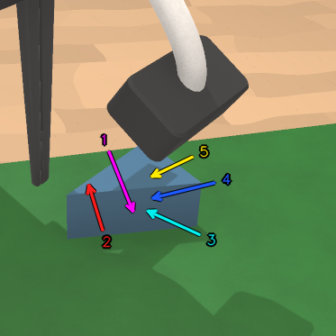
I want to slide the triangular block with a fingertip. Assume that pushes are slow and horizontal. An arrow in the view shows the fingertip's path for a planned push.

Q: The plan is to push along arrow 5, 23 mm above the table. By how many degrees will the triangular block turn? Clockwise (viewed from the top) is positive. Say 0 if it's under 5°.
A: 0
